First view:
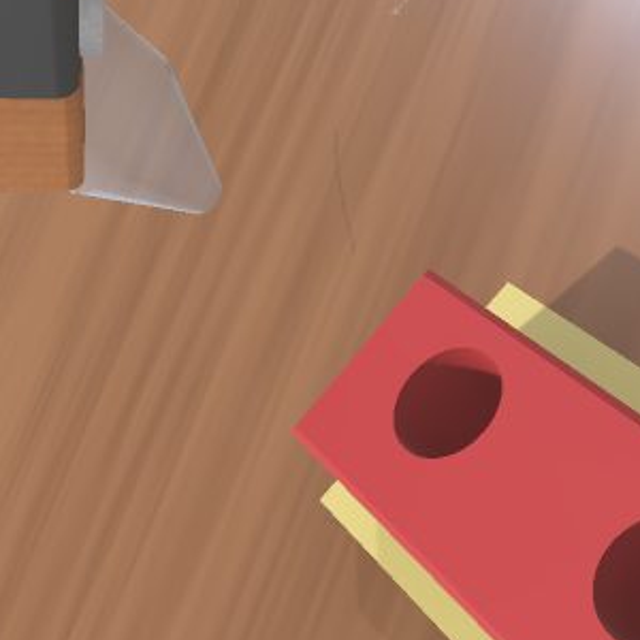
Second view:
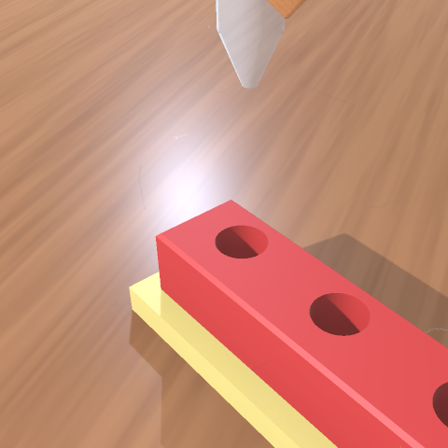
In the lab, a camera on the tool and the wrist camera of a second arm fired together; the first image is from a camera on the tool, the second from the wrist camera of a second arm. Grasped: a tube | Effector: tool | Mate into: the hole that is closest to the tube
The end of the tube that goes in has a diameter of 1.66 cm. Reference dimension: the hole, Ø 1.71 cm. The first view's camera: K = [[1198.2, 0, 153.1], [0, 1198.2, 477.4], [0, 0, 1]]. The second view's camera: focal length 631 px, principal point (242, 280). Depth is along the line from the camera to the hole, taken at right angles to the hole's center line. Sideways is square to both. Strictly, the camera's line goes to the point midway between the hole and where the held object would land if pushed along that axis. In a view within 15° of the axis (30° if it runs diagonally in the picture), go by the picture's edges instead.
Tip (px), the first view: (207, 197)
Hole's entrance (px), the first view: (445, 402)
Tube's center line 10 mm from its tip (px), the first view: (144, 147)
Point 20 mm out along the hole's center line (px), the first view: (365, 335)
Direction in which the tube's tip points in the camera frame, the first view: [0.68, 0.37, 0.63]
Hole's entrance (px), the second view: (241, 241)
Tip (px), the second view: (249, 84)
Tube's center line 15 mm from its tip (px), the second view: (250, 27)
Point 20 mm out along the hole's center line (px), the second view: (242, 189)
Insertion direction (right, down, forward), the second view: [-0.01, 0.74, 0.67]
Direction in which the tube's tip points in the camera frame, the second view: [0.00, 0.73, 0.69]
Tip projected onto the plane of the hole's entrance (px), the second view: (246, 243)
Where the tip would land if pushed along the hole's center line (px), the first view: (456, 404)
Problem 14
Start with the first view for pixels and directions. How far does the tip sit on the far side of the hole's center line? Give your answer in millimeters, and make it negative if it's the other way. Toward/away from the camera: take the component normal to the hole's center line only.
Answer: -2
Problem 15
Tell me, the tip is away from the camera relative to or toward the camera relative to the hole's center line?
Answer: Toward
